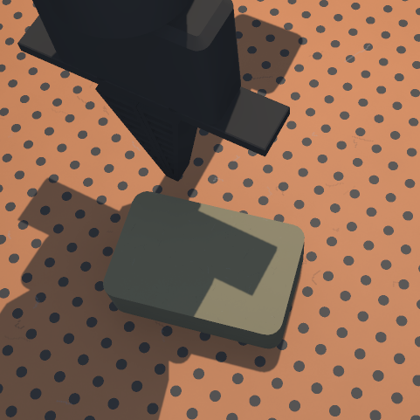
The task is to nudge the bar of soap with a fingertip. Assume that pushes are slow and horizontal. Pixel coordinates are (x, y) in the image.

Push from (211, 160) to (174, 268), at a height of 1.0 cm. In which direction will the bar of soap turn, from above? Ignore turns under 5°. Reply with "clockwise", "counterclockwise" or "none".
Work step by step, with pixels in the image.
In the image, it goes mostly down.
The center of mass is at (207, 269).
The push's line passes left of the center of mass.
Pushing down, left of the center of mass, turns it counterclockwise.
Answer: counterclockwise
